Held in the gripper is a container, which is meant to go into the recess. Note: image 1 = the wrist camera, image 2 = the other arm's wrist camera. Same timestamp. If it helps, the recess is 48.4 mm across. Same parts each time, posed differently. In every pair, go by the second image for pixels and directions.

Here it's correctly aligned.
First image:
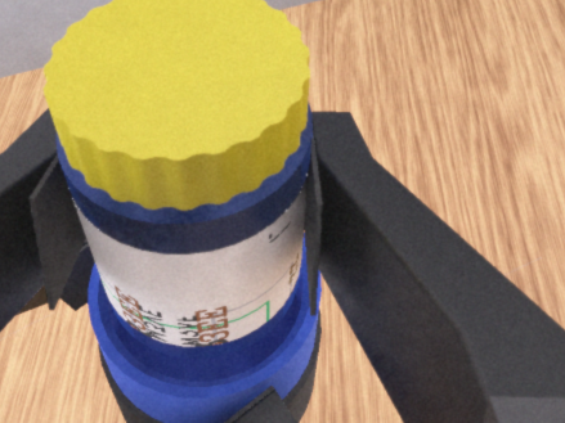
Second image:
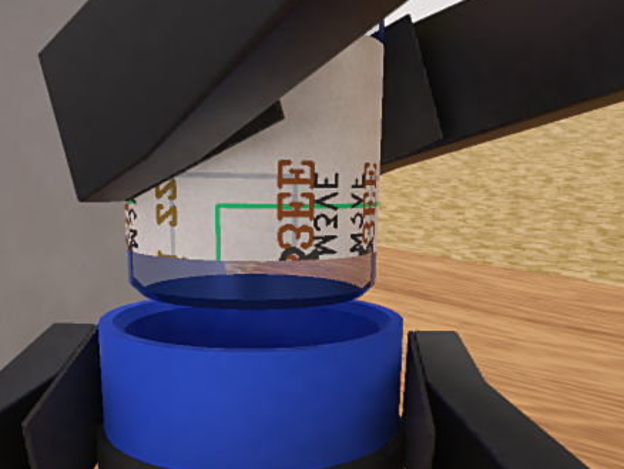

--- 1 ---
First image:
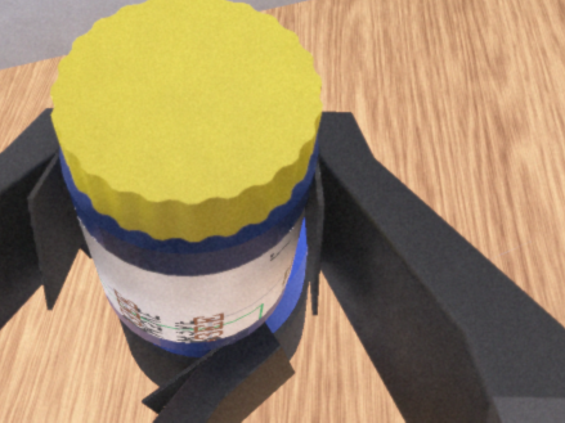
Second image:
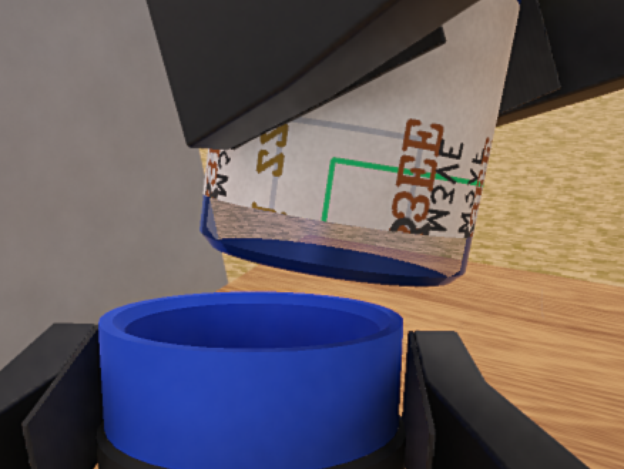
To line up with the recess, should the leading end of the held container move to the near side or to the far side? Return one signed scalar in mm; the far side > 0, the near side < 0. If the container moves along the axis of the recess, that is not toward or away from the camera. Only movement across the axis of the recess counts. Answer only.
+10.5

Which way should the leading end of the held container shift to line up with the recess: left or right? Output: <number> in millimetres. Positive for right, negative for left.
-14.0

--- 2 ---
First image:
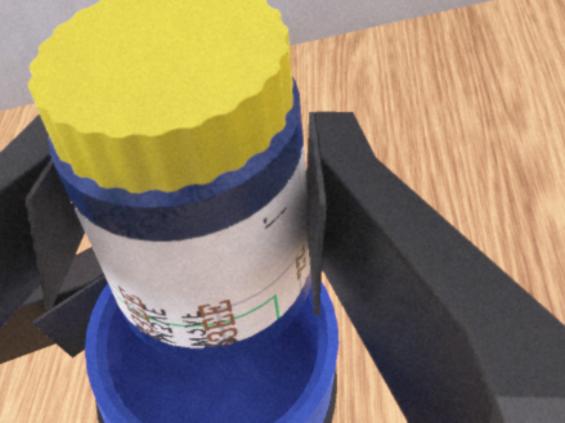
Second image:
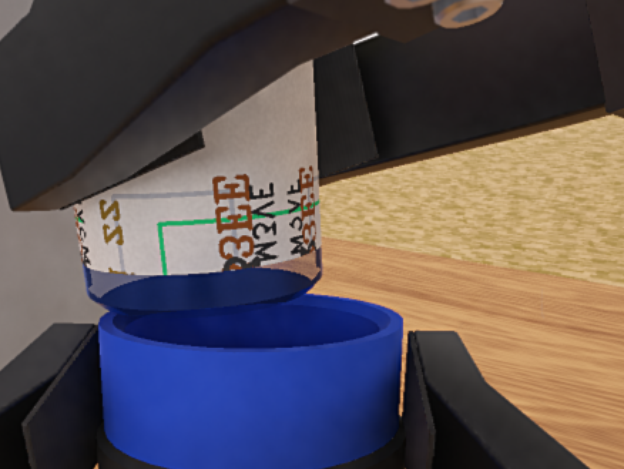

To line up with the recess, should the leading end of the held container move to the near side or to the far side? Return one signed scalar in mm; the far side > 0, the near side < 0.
-8.1

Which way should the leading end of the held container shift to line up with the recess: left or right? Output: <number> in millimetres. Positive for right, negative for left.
+8.9
